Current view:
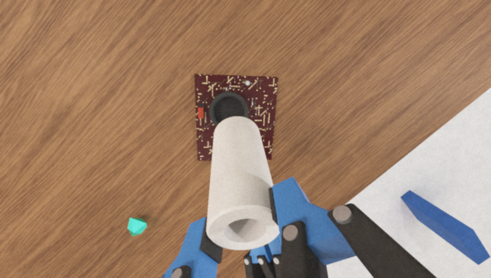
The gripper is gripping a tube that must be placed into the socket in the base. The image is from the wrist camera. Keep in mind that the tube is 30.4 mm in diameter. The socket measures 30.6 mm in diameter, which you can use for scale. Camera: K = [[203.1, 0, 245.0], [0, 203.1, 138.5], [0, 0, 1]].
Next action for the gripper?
Tilt the tube's tail end 17 degrees toward the top of the picture, pivoting on its tip. Move the tube 1.9 mm left and 2.3 mm toward the top of the picture. Then slide it straight in.
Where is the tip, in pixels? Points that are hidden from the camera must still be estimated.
x=236, y=136
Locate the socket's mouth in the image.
x=229, y=112
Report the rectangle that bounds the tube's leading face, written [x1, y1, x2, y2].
[213, 116, 259, 154]
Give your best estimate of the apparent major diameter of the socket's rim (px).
30 px
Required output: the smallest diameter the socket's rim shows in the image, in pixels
30 px
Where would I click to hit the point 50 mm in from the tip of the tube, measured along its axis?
x=242, y=197
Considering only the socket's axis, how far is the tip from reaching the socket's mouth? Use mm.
Hard to tell from nearly end-on: roughly 66 to 88 mm. A side view would help.
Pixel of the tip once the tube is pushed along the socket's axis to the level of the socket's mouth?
x=231, y=114
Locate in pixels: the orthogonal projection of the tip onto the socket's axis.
x=233, y=133
